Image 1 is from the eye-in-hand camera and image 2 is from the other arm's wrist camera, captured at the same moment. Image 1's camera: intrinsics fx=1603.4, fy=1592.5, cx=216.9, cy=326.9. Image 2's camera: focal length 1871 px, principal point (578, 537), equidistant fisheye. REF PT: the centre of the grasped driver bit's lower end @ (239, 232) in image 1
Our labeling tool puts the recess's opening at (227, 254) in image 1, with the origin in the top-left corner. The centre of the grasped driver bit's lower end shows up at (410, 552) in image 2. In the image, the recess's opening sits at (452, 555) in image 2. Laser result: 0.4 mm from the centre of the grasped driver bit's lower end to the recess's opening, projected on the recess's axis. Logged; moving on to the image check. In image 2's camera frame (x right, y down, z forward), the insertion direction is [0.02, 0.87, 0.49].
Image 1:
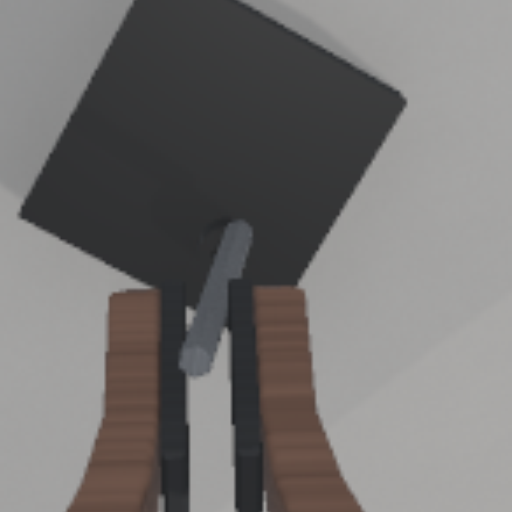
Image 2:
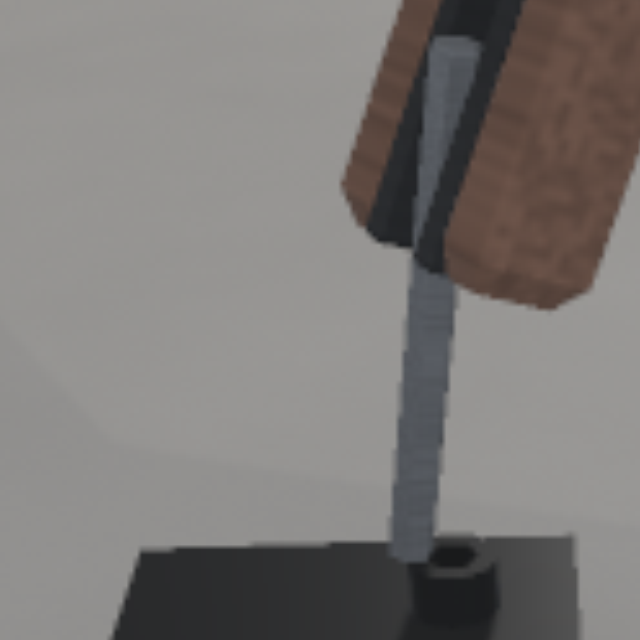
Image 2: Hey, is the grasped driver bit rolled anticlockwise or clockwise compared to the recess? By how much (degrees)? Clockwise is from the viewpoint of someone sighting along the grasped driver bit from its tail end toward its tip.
Can't tell exactly from this view: somewhere between 6 degrees anticlockwise and 34 degrees anticlockwise. I'd look again from closer, or from another side.

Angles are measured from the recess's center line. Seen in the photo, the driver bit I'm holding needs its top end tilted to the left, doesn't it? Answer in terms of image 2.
Yes

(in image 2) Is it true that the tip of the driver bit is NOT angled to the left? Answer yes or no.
no

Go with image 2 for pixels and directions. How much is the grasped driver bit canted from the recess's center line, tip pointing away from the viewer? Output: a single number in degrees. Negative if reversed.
5

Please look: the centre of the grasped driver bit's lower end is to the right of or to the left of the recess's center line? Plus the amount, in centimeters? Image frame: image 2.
0.28 cm left
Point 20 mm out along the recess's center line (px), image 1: (230, 306)
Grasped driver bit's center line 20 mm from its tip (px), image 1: (217, 297)
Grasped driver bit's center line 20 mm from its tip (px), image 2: (433, 289)
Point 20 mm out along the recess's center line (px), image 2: (437, 282)
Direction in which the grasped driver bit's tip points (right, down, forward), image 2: [-0.12, 0.83, 0.55]
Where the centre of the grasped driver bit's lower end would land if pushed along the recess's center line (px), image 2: (411, 557)
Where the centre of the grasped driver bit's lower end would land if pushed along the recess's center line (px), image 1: (239, 231)

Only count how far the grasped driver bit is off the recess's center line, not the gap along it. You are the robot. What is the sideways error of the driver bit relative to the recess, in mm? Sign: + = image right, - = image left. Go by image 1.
+1.3 mm

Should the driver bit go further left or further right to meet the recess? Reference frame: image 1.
left
